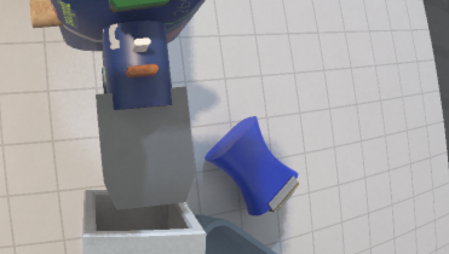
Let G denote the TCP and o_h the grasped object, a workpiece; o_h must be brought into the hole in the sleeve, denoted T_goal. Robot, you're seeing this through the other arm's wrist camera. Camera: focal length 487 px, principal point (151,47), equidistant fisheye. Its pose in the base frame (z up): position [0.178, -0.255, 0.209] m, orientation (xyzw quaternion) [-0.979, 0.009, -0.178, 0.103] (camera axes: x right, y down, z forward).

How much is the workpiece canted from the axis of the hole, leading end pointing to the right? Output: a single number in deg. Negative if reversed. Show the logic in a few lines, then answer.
Leading end at (146,199)
30 mm back along its center line: (131,49)
If it were straight, that would be at (148,46)
The difference has a component of 16.5 px to the left
At about 5.13 px/mm, that's 16.5 / 5.13 = 3.2 mm
Its back end leans asin(3.2 / 30) = 6° that way, so its leading end points to the right
Answer: 6

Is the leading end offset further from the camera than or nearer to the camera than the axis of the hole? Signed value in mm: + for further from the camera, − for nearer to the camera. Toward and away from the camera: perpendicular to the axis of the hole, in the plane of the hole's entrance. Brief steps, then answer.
Leading end at (146,199), hole at (137,208)
Gap along the axis ≈ 2.2 mm
Pushed straight in, it lands at (146,210)
Its miss has a component of 1.2 px nearer to the camera
Scale that way ≈ 1.52 px/mm
Offset = 1.2 / 1.52 = 0.8 mm
Answer: -0.8

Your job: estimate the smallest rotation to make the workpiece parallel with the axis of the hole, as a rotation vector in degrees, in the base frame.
[10, 1, -3]

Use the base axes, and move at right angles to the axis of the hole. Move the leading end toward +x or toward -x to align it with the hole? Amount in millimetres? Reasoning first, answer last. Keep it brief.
Move to the right ≈ -1.8 mm, along [0.94, -0.06, 0.33]
Move further from the camera ≈ 0.8 mm, along [0.33, 0.18, -0.93]
x: -1.8 × 0.94 + 0.8 × 0.33 = -1.4 mm
Answer: 1.4 mm -x

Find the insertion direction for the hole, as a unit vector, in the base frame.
[0.00, -0.98, -0.19]

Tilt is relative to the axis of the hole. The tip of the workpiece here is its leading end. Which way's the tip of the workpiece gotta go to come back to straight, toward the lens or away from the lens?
Away

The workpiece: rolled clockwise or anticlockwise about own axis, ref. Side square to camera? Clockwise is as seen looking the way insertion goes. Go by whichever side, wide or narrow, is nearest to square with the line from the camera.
anticlockwise

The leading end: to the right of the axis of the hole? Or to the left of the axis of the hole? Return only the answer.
right

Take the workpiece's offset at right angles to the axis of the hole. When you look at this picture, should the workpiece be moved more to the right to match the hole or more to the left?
left
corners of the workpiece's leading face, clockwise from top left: (113,197), (170,191), (185,202), (116,209)
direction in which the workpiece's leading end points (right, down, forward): [0.10, 0.98, -0.17]
